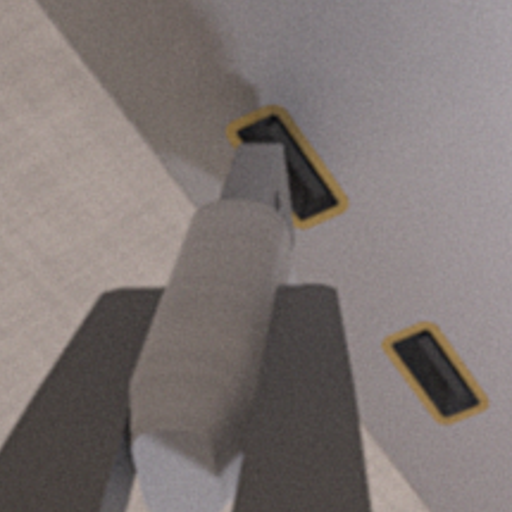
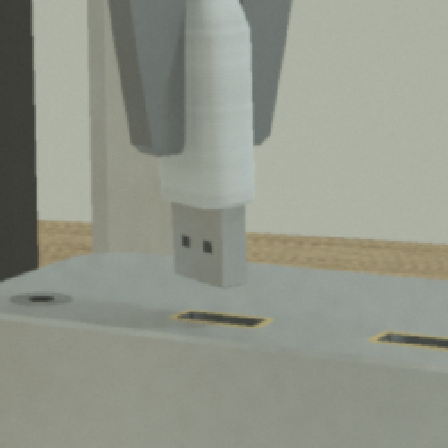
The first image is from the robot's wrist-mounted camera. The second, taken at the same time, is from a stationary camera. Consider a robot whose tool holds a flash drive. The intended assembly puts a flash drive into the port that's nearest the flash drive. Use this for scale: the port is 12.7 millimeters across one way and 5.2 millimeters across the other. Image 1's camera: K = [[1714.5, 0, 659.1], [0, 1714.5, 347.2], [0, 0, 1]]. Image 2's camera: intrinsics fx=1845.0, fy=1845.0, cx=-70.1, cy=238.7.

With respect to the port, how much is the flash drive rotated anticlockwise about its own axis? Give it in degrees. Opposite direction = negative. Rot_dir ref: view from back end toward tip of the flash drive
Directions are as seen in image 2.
-26.4
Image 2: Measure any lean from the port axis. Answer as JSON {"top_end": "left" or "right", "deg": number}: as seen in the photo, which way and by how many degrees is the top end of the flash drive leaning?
{"top_end": "left", "deg": 1.6}
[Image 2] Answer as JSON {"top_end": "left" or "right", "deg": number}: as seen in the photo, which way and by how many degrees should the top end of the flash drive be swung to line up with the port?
{"top_end": "right", "deg": 1.6}
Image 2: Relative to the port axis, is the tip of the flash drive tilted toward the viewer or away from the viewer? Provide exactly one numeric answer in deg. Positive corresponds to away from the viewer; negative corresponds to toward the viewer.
2.1
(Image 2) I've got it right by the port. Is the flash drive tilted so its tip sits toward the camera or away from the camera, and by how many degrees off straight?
Tip away from the camera, 2.1°
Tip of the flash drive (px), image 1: (267, 193)
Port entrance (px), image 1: (288, 168)
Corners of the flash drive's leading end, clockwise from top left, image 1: (237, 142), (282, 142), (296, 242), (252, 241)
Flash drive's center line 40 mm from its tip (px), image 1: (184, 455)
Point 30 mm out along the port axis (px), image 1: (249, 341)
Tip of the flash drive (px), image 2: (210, 279)
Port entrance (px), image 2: (221, 319)
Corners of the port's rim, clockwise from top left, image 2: (174, 318), (190, 311), (268, 319), (253, 327)
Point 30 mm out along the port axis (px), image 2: (219, 117)
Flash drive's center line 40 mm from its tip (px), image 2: (200, 7)
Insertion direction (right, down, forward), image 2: [0.04, 0.98, 0.19]
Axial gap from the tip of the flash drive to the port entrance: 6 mm
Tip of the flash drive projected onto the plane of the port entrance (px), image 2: (210, 319)
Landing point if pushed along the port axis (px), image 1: (275, 162)
